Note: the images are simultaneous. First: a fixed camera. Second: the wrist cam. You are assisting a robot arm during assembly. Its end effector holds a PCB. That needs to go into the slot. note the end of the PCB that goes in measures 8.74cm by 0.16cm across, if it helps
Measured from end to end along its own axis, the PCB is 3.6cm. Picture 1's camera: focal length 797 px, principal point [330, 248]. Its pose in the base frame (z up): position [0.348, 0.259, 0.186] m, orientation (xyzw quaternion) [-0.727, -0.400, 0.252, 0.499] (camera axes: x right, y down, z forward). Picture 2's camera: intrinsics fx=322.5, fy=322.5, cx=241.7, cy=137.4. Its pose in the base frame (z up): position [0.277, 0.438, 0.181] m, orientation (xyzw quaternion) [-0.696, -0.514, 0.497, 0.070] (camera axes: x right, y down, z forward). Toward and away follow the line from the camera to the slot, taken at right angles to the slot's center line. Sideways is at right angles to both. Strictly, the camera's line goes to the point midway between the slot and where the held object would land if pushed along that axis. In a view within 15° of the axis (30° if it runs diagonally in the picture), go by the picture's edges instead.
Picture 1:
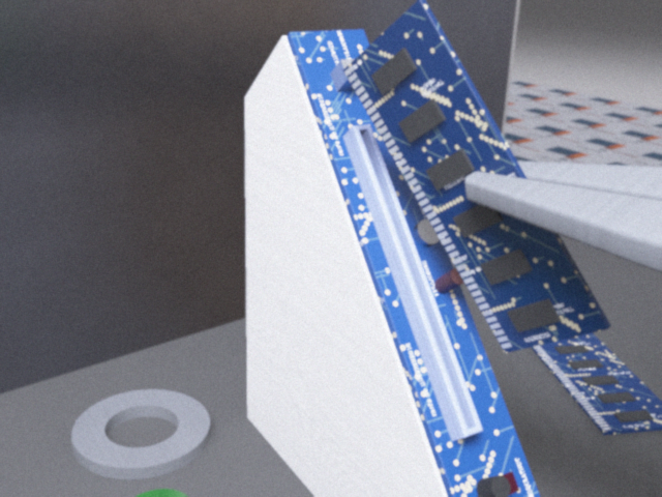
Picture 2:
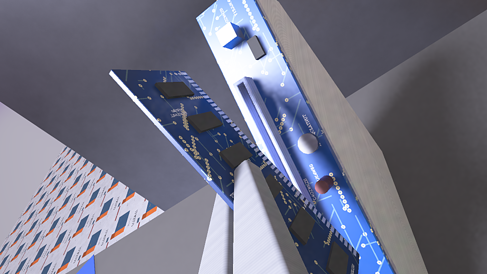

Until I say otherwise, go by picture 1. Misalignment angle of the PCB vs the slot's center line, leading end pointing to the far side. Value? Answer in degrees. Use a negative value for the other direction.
0
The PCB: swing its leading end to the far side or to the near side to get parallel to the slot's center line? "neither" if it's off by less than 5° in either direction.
neither
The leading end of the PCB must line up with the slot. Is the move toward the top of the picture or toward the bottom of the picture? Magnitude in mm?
down, 11.7 mm
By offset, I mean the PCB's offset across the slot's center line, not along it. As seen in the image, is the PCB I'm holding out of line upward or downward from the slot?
upward
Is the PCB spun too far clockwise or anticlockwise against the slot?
anticlockwise
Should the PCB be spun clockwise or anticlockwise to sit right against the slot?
clockwise
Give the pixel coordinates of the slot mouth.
[415, 271]
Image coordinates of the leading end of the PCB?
[425, 211]
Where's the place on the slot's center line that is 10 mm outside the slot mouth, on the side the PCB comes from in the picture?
[434, 258]
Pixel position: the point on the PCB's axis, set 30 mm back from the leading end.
[498, 172]
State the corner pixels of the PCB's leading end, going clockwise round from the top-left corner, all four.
[346, 77], [350, 75], [504, 343], [500, 346]
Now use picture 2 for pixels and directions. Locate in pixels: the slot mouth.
[289, 186]
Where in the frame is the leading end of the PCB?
[265, 159]
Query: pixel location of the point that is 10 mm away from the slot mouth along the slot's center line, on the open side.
[280, 193]
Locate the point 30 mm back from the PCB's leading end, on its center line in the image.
[231, 185]
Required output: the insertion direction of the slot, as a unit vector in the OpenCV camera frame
[0.45, -0.10, 0.89]
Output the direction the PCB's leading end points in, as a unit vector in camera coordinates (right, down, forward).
[0.37, -0.18, 0.91]
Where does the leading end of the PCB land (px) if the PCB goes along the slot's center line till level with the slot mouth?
[277, 154]
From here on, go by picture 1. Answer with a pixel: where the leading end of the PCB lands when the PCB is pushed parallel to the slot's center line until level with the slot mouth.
[404, 227]
